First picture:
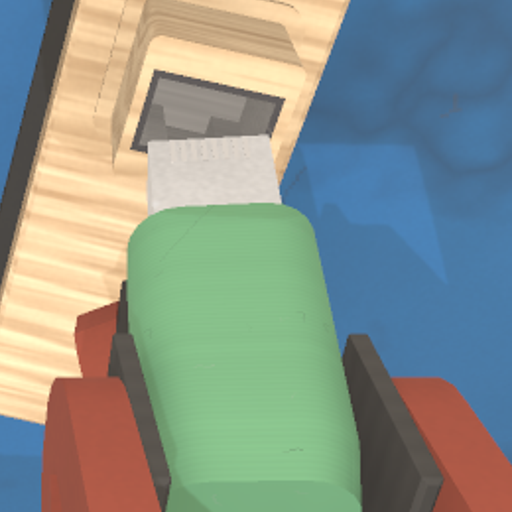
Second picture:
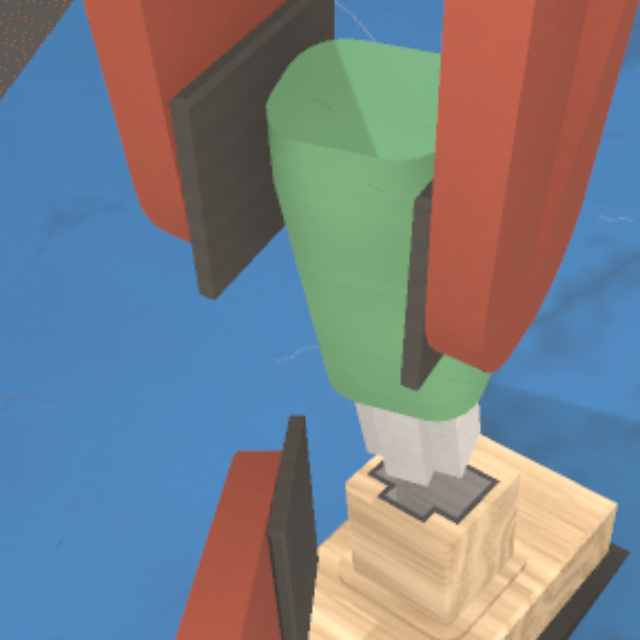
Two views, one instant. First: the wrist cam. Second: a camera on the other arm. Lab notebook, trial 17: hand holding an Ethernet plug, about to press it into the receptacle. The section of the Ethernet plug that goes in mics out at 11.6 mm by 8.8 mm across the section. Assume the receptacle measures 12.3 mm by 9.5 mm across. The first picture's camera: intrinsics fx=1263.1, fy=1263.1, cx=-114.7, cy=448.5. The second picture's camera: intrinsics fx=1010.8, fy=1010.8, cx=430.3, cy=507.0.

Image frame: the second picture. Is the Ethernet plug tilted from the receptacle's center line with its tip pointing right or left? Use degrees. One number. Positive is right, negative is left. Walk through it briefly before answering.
Tip at (424, 442)
30 mm back along its center line: (396, 263)
If it were straight, that would be at (421, 214)
The difference has a component of 24.5 px left
At about 10.84 px/mm, that's 24.5 / 10.84 = 2.3 mm
Its back end leans asin(2.3 / 30) = 4° that way, so its tip points right
Answer: 4

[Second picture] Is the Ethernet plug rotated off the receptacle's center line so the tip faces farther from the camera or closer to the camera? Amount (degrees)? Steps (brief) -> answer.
If it were straight, the Ethernet plug would be seen about 46° from end-on
It's seen about 33° from end-on
Its back end leans 46 - 33 = 13° closer to the camera, so its tip points farther from the camera
Answer: farther, 13°

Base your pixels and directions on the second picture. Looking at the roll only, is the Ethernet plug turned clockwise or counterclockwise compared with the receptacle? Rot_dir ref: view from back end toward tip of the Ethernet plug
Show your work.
Across its tip, its midline runs from (378, 430) to (471, 455)
Matched to the receptacle, that would run from (384, 420) to (464, 466)
So it's rolled about 16° counterclockwise
Answer: counterclockwise

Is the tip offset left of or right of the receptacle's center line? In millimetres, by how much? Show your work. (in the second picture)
Tip at (424, 442), receptacle at (433, 477)
Gap along the axis ≈ 7.3 mm
Pushed straight in, it lands at (424, 486)
Its miss has a component of 8.7 px left
Scale that way ≈ 8.2 px/mm
Offset = 8.7 / 8.2 = 1.1 mm
Answer: left, 1.1 mm

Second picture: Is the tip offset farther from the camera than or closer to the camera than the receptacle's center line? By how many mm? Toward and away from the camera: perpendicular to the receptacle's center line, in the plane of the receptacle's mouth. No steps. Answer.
closer, 1.4 mm

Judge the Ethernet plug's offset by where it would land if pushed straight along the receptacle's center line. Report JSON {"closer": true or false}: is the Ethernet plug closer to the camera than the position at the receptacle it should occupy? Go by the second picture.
{"closer": true}

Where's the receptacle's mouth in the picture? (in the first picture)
(206, 124)

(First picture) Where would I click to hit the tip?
(205, 164)

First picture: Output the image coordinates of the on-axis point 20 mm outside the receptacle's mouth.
(222, 197)

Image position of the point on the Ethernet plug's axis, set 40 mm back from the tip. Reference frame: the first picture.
(243, 455)

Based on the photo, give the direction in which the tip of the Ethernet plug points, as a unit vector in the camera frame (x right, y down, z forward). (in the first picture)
[0.10, -0.73, 0.68]

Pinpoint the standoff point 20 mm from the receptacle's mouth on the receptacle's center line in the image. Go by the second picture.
(433, 349)

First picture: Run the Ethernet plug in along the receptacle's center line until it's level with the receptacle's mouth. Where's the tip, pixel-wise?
(200, 139)
